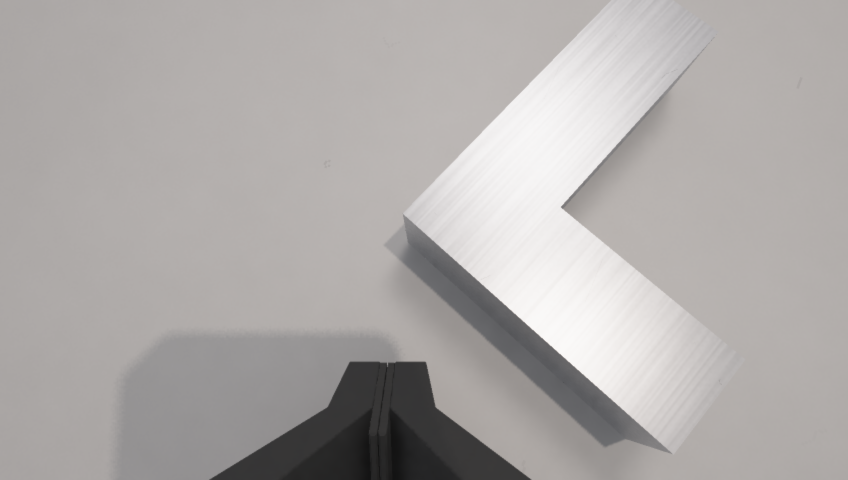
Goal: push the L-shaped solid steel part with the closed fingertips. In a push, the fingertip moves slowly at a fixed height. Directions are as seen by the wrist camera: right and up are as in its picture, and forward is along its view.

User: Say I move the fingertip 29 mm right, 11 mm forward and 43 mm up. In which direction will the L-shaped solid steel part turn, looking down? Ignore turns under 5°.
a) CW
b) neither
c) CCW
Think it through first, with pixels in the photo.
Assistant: The push goes from (389, 399) to (505, 217).
In the photo, it goes mostly up.
The center of mass is at (568, 206). Projected to the push's height, it's at (564, 210).
The push's line passes left of the center of mass.
Pushing up, left of the center of mass, turns it clockwise.
Answer: a
